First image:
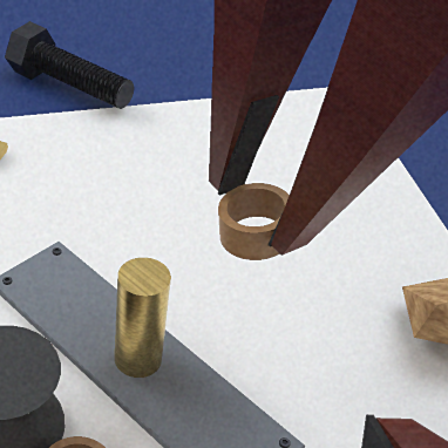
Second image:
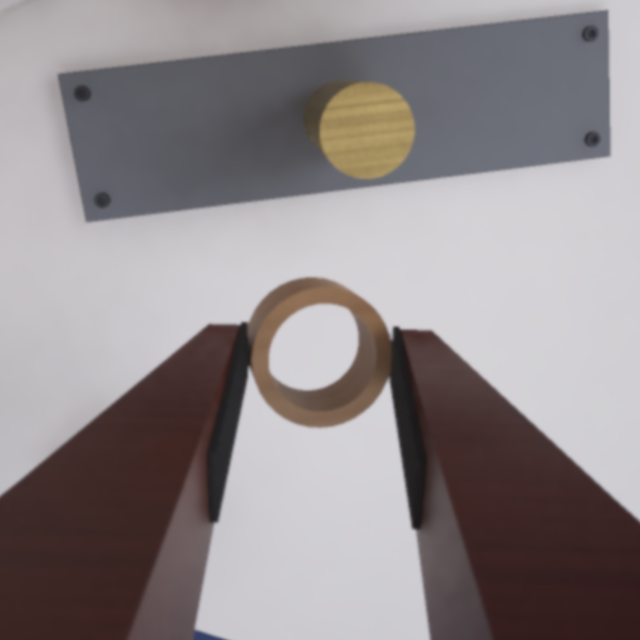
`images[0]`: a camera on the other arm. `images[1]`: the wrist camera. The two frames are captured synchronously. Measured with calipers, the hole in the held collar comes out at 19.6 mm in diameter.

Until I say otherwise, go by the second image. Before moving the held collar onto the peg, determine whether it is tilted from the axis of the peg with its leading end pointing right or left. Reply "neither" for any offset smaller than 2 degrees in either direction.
Left
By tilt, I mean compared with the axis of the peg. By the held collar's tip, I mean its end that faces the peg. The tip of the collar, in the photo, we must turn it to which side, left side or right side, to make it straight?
right
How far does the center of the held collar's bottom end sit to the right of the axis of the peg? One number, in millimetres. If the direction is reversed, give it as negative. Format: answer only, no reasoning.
-12
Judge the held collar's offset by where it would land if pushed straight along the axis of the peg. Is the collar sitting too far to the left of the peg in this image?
Yes
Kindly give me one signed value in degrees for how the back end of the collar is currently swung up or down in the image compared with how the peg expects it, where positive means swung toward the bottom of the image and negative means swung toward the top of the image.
-7.4°
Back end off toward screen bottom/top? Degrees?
Toward screen top, 7.4°
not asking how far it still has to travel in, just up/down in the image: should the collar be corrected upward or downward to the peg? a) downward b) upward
b
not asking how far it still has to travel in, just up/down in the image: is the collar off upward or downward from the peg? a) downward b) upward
a
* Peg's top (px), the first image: (144, 276)
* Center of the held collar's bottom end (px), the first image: (256, 235)
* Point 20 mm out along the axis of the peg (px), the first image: (147, 234)
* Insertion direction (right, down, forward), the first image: [-0.03, 0.65, 0.76]
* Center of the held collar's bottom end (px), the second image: (309, 341)
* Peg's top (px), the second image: (367, 131)
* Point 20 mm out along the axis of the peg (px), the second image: (385, 139)
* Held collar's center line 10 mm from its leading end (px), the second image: (319, 353)
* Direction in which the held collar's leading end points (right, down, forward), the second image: [-0.18, -0.09, 0.98]
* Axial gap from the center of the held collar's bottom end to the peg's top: 8 mm
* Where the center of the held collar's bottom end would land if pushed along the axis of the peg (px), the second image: (307, 328)
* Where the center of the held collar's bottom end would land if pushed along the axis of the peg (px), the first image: (252, 250)
